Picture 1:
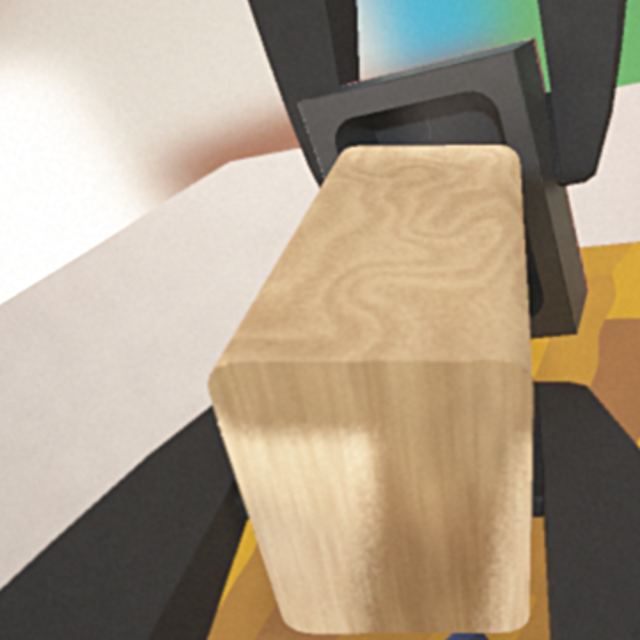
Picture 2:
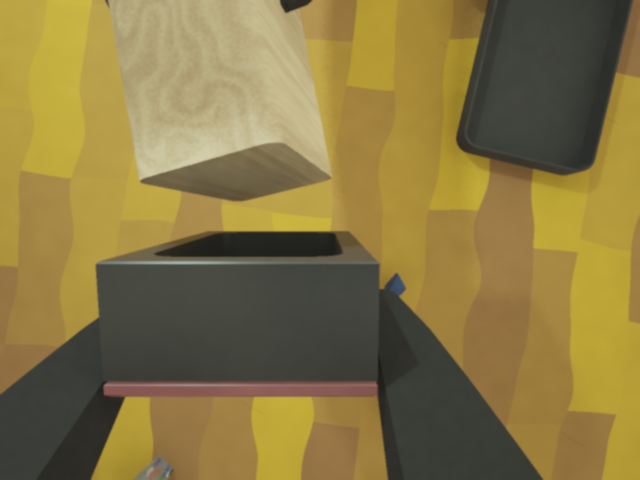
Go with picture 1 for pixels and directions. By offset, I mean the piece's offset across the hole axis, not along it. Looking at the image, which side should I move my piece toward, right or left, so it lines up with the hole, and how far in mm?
Left, 4.3 mm
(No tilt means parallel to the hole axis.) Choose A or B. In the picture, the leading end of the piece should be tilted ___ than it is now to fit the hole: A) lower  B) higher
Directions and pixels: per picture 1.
A
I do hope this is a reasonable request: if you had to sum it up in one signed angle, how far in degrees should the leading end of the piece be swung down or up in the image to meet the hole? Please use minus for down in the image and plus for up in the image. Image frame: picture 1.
-6°
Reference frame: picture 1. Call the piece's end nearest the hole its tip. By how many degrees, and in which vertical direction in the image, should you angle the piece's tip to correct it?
6° down
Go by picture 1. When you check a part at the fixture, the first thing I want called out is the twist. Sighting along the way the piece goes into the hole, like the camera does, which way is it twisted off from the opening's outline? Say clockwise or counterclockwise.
clockwise
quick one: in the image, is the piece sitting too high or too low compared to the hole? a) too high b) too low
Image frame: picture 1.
b
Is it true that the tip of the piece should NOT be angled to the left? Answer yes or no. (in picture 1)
yes
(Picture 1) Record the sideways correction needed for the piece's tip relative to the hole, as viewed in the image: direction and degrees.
Right, 13°
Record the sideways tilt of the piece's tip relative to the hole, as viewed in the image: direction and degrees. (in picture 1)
Left, 13°
